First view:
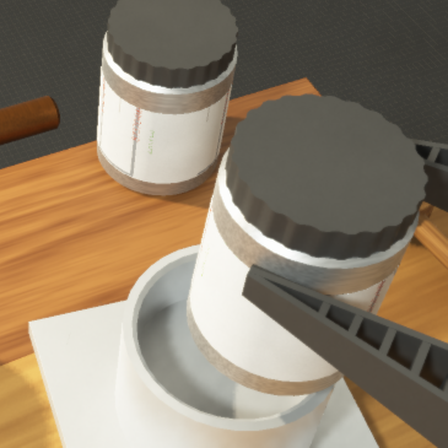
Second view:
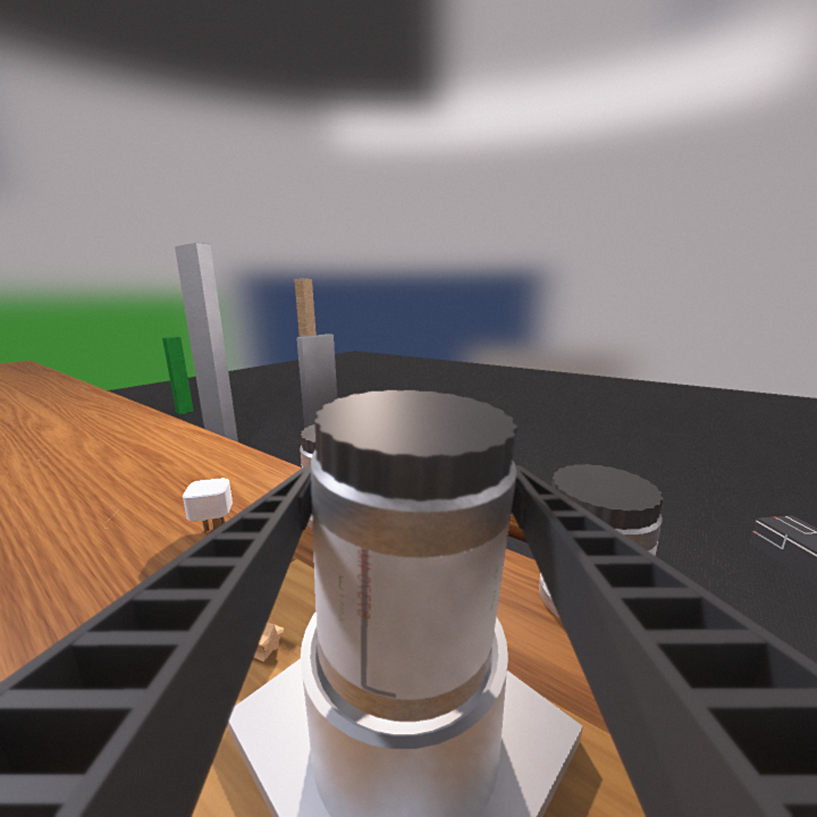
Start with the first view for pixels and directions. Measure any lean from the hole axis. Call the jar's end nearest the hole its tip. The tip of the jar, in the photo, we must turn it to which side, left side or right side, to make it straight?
right
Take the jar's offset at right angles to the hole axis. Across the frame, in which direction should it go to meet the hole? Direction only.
left
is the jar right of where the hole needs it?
yes
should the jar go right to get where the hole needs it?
no
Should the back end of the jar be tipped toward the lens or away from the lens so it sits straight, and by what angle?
Toward the lens, 3°
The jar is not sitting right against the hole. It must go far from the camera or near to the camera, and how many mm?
Far from the camera, by 2.1 mm.
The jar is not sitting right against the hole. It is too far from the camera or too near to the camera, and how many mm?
Too near to the camera, by 2.1 mm.
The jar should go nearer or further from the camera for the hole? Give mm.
Further, 2.1 mm.
